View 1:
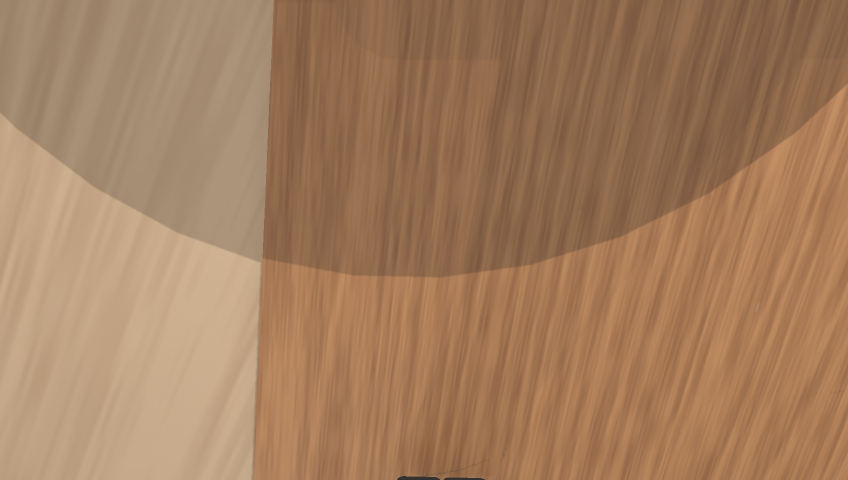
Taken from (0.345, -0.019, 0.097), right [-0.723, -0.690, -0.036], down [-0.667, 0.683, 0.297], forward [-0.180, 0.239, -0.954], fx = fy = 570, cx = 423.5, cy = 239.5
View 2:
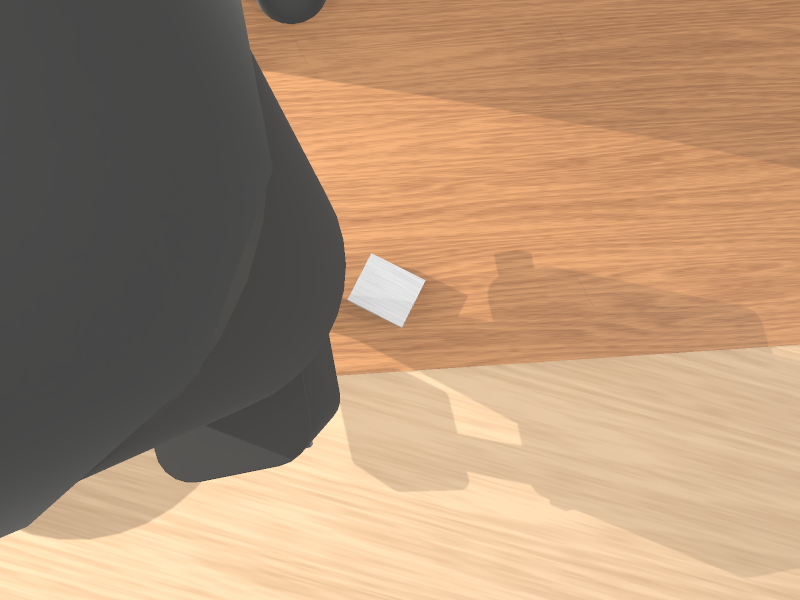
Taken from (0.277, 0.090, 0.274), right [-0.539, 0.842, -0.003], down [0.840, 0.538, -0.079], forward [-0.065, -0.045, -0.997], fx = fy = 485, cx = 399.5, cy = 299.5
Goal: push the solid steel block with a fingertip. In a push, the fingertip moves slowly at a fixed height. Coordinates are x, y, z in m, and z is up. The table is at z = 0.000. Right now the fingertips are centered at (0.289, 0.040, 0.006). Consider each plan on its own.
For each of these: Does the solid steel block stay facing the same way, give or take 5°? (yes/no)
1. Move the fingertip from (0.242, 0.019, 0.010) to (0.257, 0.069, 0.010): no
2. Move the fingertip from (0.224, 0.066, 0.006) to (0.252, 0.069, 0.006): yes
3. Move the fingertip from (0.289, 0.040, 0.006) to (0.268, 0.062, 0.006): yes
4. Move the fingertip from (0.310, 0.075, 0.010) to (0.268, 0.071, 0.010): yes
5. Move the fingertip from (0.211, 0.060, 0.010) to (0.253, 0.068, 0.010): yes
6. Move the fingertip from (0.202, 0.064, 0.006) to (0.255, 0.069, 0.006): yes
